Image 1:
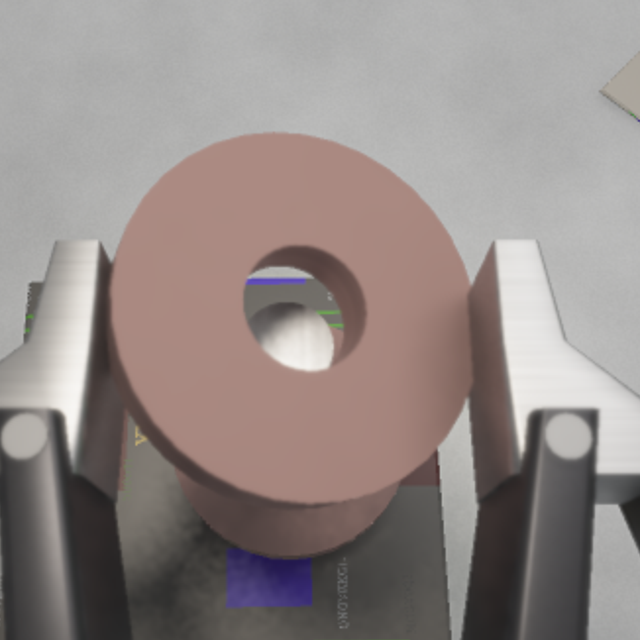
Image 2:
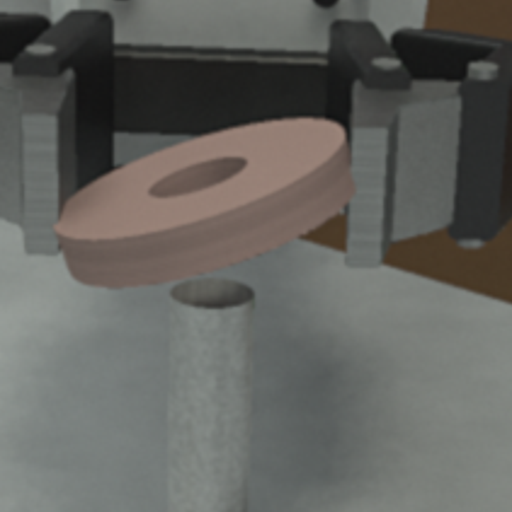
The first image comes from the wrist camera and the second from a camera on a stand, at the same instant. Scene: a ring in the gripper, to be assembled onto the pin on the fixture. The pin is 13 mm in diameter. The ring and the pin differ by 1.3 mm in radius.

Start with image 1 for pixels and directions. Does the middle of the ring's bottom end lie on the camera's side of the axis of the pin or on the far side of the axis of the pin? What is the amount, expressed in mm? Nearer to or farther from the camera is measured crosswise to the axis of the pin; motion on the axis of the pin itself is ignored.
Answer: Camera's side, 0.6 mm
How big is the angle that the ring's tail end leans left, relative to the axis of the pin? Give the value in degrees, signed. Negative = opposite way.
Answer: -18.5
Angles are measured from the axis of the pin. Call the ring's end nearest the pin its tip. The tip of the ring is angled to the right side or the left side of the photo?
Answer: It is angled to the left side.
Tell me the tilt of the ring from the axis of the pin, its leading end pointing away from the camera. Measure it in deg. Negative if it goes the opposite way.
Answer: 2.8
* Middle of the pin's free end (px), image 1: (286, 346)
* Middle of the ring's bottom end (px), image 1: (286, 324)
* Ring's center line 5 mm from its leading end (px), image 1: (298, 312)
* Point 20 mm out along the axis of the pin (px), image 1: (284, 294)
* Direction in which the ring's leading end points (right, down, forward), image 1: [-0.32, 0.31, 0.89]
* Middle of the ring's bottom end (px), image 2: (213, 225)
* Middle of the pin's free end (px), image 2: (212, 293)
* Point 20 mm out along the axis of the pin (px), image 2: (214, 168)
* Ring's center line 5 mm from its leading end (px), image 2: (203, 194)
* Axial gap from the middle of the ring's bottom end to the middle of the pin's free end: 10.8 mm
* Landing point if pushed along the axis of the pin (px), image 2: (212, 291)
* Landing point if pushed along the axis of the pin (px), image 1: (287, 350)
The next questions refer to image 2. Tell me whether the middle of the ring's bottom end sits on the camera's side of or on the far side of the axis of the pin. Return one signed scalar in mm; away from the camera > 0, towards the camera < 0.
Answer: 0.6
